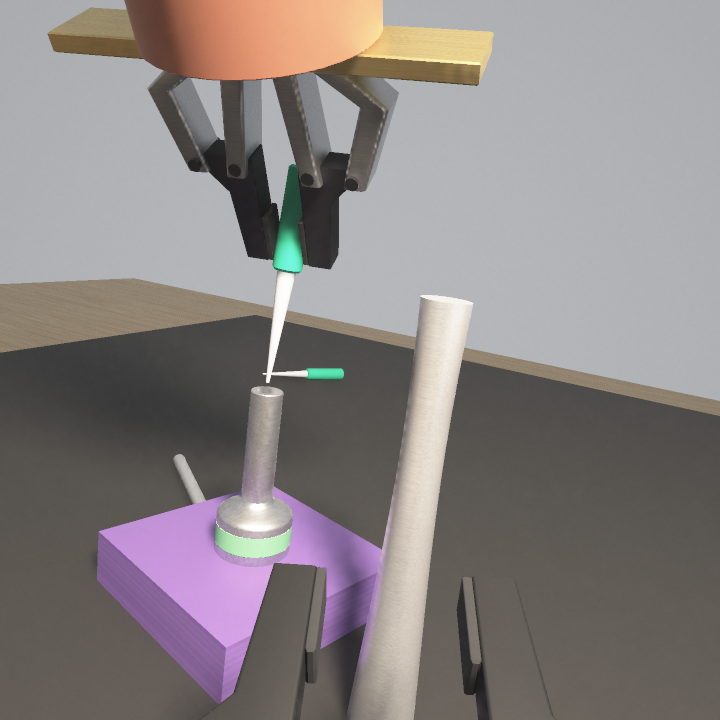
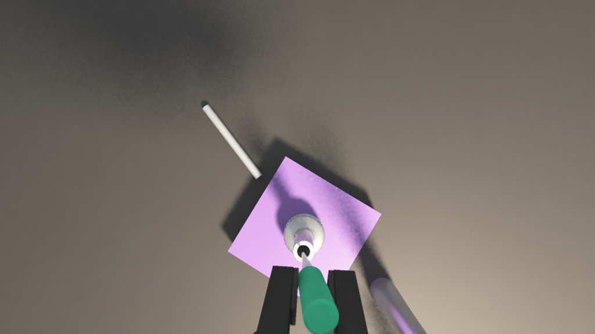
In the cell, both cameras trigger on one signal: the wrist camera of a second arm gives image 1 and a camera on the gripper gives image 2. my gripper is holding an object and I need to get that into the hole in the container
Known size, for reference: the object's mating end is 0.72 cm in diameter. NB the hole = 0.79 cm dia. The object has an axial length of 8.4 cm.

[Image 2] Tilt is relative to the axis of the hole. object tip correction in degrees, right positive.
4
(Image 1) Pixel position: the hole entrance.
(267, 390)
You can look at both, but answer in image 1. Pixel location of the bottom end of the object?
(267, 382)
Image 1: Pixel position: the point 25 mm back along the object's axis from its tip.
(277, 321)
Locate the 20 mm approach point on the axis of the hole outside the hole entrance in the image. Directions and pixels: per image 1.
(272, 342)
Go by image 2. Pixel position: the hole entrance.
(303, 251)
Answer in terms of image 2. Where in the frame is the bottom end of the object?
(303, 253)
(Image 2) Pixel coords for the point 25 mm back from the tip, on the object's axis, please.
(306, 265)
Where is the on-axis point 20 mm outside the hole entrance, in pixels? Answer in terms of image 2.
(303, 259)
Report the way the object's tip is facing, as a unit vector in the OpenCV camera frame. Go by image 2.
[-0.05, 0.04, 1.00]
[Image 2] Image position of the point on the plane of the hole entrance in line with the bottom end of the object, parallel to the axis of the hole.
(303, 251)
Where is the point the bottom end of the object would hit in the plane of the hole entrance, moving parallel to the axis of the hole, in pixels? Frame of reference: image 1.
(266, 390)
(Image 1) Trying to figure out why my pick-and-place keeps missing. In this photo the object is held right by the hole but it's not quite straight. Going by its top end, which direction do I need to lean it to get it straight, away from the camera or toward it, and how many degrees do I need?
Away from the camera, 2°
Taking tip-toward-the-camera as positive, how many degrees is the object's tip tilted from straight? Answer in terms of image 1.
-2 degrees
